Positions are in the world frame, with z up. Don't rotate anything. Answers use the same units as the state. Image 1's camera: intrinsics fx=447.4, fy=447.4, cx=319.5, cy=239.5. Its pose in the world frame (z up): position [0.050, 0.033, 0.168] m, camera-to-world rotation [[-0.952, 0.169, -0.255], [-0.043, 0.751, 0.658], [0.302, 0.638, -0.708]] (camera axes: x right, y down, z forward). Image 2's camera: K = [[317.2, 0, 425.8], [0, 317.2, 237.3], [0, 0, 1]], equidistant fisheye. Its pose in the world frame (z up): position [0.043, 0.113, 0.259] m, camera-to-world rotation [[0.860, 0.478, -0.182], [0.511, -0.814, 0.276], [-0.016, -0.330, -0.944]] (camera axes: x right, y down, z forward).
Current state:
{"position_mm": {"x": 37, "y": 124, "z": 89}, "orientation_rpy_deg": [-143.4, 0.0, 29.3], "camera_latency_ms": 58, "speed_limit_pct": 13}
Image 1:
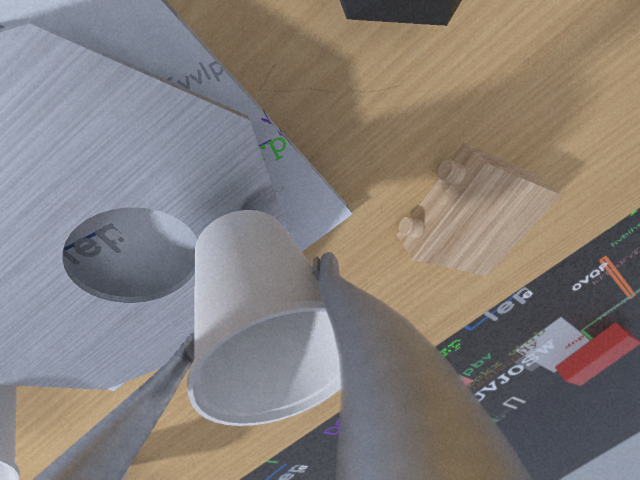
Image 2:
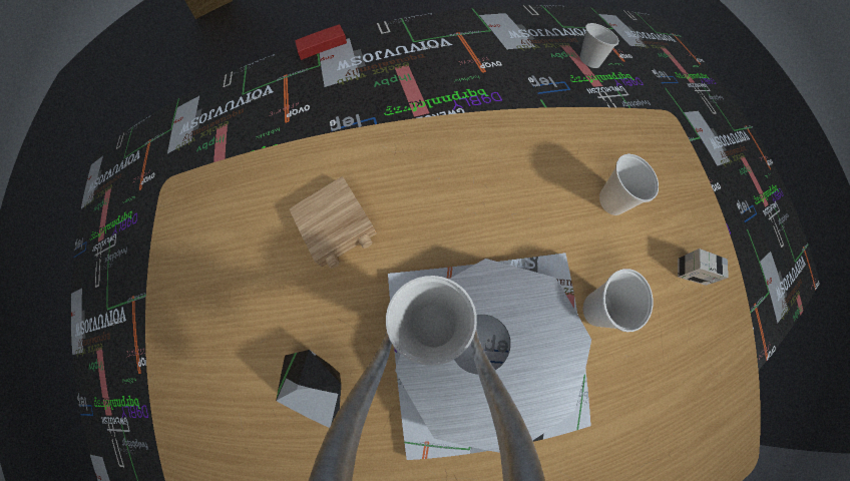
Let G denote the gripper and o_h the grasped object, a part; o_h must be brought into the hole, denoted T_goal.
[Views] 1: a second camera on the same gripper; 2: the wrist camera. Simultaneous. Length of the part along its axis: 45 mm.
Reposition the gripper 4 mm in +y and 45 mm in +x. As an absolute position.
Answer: {"x": 82, "y": 128, "z": 89}
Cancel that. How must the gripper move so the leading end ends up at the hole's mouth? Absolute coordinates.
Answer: {"x": 68, "y": 129, "z": 80}
